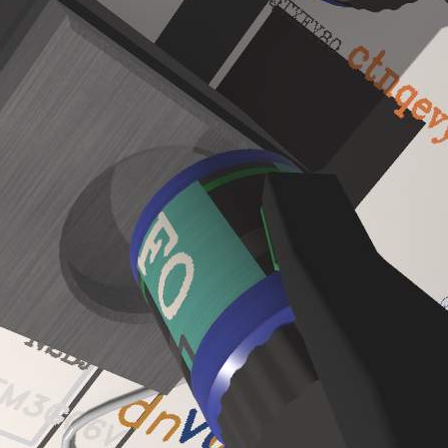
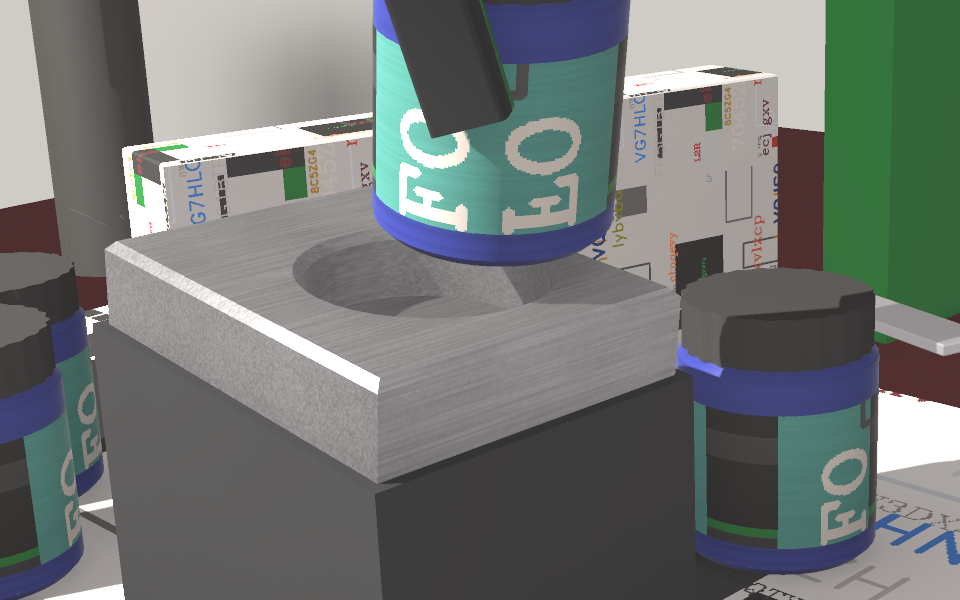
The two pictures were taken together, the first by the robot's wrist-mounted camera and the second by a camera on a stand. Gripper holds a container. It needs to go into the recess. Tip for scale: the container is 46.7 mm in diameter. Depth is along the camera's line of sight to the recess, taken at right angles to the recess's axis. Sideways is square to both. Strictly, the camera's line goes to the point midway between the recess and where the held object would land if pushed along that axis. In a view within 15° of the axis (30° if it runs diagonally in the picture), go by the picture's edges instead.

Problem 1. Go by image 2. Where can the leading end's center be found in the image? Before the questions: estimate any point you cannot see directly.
(492, 217)
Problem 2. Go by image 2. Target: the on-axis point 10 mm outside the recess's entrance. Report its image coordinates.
(427, 219)
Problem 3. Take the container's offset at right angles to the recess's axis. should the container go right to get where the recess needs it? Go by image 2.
no
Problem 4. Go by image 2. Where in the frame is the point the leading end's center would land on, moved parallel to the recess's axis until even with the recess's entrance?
(491, 262)
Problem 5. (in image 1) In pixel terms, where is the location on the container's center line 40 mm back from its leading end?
(301, 347)
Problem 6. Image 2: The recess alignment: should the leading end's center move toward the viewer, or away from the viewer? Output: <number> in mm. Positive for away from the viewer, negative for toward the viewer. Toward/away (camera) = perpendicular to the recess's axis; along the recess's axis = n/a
-4.4
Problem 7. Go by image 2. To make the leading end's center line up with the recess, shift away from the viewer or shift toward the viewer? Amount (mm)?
toward, 4.4 mm
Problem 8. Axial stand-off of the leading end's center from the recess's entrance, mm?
9.3 mm
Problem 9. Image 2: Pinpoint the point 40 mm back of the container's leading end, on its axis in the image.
(500, 18)
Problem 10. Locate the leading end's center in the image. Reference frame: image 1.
(219, 229)
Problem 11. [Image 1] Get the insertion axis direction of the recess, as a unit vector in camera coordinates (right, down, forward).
[-0.29, -0.48, 0.83]
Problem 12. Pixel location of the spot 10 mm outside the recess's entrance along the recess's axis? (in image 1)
(174, 261)
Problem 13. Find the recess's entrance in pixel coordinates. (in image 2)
(426, 268)
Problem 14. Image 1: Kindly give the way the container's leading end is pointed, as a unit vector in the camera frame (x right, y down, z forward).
[-0.31, -0.57, 0.76]
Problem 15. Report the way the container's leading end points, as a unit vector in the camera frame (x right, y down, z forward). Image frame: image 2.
[-0.03, 0.89, 0.46]
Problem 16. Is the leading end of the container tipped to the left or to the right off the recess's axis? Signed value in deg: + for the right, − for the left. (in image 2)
0
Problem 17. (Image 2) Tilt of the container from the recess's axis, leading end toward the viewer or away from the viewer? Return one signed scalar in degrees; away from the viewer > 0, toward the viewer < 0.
7
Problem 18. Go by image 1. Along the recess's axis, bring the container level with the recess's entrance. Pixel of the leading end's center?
(205, 211)
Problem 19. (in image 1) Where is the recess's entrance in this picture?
(160, 240)
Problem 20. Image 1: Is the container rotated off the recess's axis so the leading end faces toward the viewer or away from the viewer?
toward
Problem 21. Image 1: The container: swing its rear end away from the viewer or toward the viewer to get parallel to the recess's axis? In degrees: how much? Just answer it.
toward, 6°
